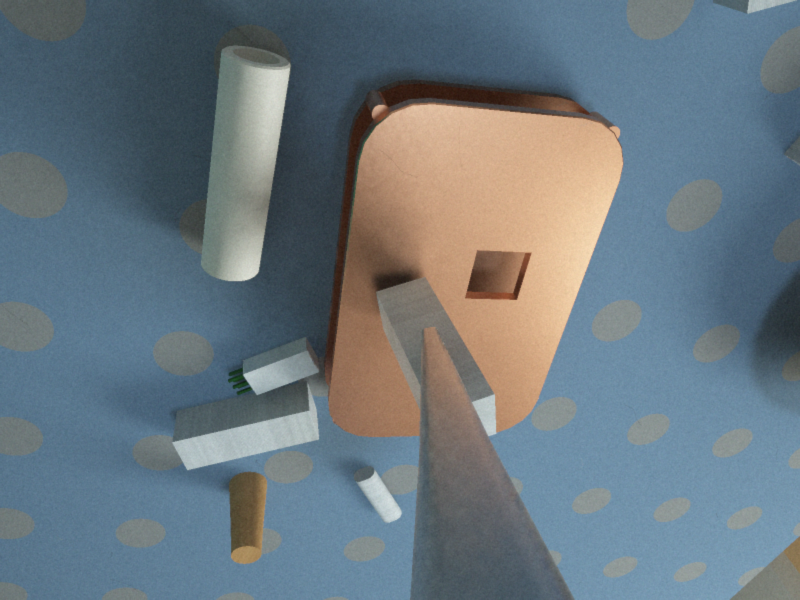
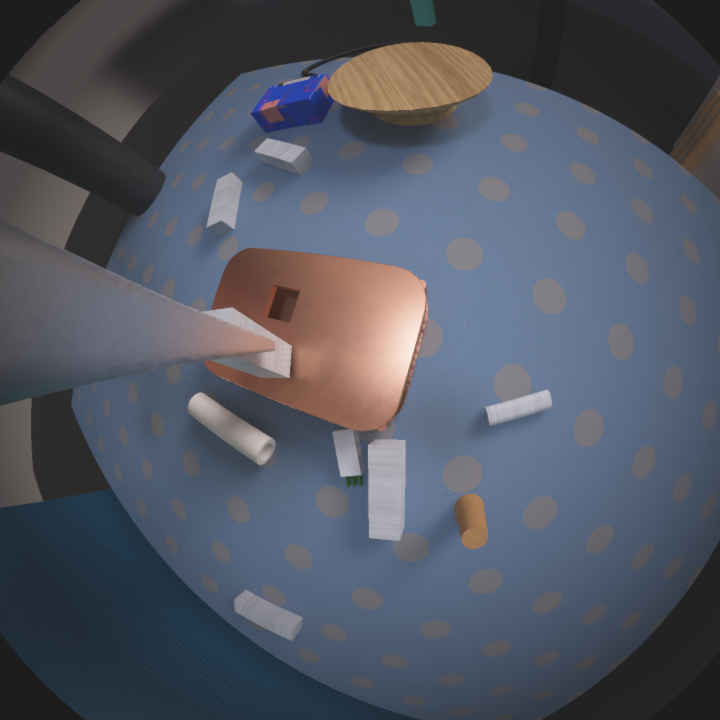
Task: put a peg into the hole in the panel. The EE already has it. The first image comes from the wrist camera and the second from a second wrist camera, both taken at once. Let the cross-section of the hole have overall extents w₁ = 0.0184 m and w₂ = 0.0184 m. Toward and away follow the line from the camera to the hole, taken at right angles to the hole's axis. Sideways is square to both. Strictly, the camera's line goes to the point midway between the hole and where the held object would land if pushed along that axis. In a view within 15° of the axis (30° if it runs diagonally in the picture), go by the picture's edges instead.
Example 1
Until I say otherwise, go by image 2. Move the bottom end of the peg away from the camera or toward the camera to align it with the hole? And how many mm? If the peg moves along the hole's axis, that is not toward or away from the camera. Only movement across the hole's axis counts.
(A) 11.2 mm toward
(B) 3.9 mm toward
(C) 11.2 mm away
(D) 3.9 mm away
C

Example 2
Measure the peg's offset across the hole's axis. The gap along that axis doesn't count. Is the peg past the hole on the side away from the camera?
No

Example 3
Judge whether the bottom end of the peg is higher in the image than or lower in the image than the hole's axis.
Lower

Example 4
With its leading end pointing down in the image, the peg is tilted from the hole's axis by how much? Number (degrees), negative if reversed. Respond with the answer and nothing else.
8

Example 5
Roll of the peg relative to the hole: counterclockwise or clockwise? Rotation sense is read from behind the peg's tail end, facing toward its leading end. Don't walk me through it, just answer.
Counterclockwise

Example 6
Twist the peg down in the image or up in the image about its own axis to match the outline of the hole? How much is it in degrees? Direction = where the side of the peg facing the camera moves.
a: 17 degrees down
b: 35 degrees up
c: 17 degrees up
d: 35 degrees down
a

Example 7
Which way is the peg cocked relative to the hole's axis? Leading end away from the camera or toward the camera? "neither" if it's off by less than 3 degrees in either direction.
neither
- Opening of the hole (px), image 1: (497,275)
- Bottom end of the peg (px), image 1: (403,303)
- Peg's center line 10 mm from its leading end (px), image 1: (414,323)
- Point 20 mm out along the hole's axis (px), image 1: (518,312)
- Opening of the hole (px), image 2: (281,303)
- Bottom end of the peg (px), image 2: (276,362)
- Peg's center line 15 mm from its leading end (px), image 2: (261,355)
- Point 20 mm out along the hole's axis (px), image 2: (260,292)
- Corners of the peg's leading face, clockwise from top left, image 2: (264,347), (291,346), (289,377), (261,377)
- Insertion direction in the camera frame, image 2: [0.25, 0.10, 0.96]
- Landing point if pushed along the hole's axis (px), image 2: (279,362)
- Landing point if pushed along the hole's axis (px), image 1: (402,298)
